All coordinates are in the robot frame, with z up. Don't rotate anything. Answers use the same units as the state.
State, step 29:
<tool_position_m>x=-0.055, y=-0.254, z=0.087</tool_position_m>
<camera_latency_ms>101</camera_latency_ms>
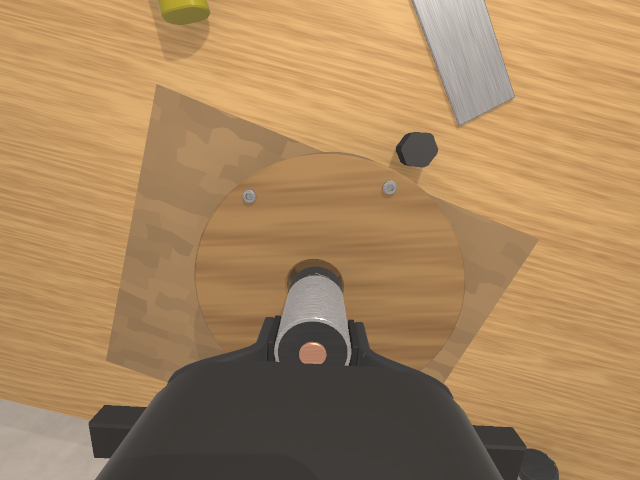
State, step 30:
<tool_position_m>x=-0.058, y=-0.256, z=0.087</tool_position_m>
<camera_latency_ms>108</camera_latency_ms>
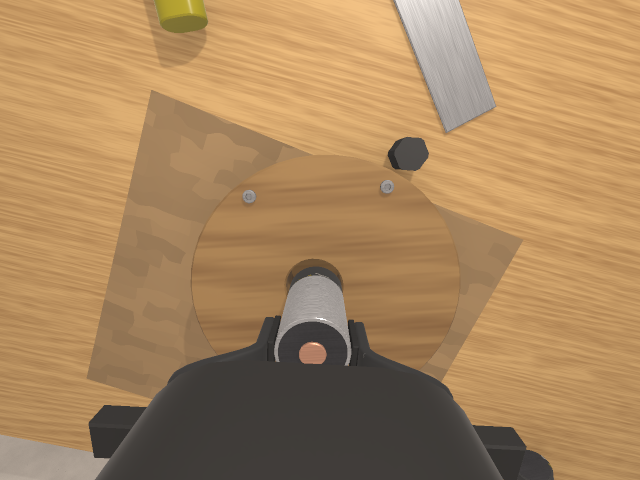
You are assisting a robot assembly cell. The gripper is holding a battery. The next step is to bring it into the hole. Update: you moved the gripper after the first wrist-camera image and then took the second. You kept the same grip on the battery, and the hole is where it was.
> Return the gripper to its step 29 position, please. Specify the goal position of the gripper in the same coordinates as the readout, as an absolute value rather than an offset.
x=-0.055, y=-0.254, z=0.087
